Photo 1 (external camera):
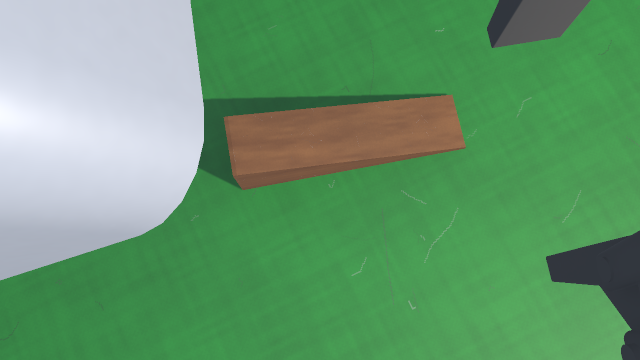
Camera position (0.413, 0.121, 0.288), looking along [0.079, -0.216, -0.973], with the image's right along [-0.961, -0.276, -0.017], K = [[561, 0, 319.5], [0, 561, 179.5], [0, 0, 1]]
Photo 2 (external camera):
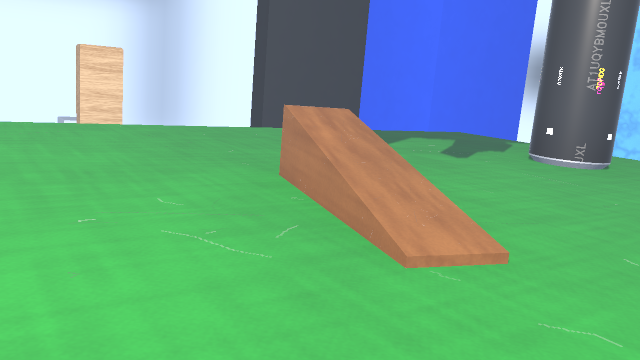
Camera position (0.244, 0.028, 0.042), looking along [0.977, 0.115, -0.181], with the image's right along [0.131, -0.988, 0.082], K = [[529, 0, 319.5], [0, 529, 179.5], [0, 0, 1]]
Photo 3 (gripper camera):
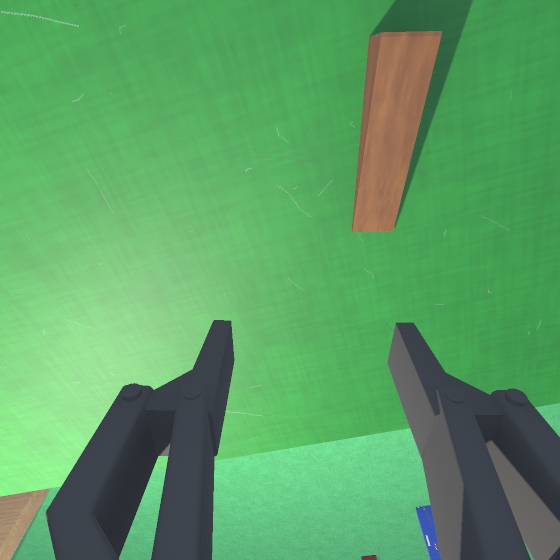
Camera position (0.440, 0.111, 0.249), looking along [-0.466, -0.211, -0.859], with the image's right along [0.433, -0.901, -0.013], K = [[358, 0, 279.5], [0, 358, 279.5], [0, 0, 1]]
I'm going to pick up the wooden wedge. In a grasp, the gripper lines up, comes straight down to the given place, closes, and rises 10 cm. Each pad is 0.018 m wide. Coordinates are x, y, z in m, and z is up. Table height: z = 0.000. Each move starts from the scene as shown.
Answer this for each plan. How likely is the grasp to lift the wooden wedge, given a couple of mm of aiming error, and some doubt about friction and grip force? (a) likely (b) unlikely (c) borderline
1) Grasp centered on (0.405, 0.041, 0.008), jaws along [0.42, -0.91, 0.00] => b
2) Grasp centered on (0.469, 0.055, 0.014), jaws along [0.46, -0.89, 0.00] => a
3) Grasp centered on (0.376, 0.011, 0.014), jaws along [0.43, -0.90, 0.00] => b
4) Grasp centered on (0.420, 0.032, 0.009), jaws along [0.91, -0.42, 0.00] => b
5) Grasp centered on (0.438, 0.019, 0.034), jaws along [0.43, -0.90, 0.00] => b
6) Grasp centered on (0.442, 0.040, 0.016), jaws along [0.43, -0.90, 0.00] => a
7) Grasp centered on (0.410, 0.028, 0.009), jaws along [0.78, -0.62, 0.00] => c
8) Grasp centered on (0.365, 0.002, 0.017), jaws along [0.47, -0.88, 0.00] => b
